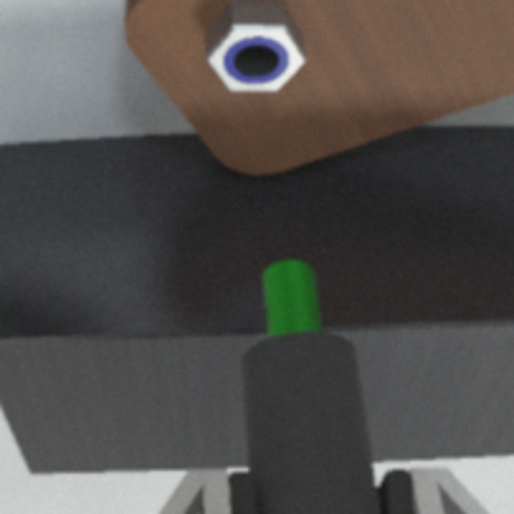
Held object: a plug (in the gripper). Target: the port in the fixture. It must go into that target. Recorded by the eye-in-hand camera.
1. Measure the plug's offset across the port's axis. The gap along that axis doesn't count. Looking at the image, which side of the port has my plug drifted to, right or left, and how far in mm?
Right, 1.3 mm
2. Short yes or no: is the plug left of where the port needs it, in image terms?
No
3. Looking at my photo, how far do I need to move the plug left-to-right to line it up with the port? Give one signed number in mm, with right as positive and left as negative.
-1.3 mm
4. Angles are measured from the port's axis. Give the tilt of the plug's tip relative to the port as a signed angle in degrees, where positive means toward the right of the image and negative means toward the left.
-1.9°
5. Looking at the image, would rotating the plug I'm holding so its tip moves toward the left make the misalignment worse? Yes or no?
Yes
